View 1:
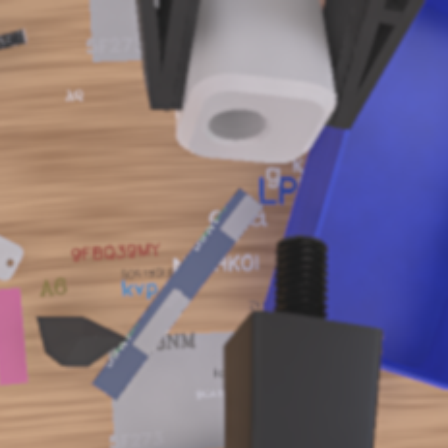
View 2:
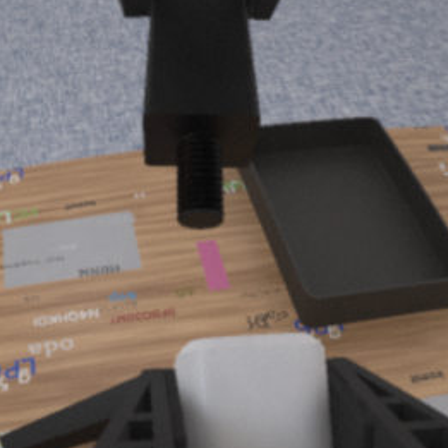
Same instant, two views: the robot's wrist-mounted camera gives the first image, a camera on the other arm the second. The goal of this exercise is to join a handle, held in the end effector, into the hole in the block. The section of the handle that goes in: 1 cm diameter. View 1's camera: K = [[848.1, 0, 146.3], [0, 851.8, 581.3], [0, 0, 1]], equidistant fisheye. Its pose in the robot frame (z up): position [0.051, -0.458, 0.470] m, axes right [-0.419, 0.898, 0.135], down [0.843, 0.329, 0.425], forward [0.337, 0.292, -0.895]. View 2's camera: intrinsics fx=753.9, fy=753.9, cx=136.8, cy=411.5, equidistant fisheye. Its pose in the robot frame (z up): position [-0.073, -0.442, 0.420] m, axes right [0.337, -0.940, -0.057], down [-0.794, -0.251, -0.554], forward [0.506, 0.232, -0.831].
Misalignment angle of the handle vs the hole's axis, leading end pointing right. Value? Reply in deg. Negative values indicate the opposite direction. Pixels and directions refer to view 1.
5
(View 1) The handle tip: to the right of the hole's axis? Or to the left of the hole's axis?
Right
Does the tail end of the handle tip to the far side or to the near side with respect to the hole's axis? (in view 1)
Far side
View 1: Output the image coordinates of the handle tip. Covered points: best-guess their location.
(302, 245)
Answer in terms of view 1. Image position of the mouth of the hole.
(237, 128)
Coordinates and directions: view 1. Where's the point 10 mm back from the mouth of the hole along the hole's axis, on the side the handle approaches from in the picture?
(240, 170)
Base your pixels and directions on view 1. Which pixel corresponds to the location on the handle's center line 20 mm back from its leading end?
(299, 347)
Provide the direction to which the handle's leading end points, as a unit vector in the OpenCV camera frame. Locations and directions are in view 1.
[0.06, -1.00, 0.02]
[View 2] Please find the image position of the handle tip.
(200, 221)
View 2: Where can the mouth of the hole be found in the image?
(262, 345)
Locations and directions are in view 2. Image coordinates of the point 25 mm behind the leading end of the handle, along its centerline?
(198, 115)
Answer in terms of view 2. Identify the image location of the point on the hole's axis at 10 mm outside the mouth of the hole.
(257, 296)
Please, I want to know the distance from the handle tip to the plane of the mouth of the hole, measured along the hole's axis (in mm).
25.9
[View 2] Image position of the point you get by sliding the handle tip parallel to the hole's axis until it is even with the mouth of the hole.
(211, 347)
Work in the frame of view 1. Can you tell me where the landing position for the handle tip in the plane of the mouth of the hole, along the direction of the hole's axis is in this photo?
(290, 129)
